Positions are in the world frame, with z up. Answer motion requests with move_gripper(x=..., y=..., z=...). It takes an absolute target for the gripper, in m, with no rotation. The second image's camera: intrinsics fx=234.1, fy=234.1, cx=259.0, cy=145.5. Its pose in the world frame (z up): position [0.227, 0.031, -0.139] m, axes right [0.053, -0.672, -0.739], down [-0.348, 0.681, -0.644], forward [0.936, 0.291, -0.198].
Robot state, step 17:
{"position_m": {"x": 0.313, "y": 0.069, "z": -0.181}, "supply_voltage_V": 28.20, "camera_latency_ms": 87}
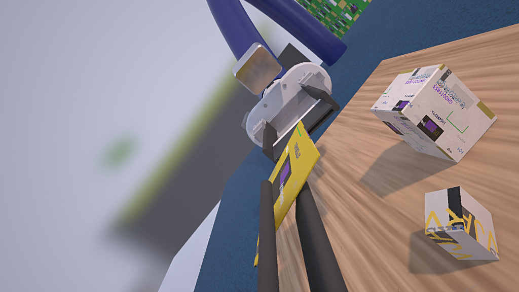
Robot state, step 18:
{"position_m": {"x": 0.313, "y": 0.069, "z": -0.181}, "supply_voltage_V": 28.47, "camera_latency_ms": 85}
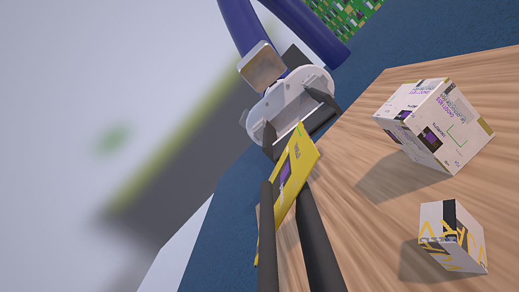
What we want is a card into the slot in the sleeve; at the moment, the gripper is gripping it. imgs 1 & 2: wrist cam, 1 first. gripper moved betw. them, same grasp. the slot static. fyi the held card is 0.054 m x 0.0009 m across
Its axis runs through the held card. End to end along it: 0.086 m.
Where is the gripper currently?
{"x": 0.313, "y": 0.069, "z": -0.181}
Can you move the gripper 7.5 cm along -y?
move_gripper(x=0.313, y=-0.006, z=-0.181)
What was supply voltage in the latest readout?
28.47 V
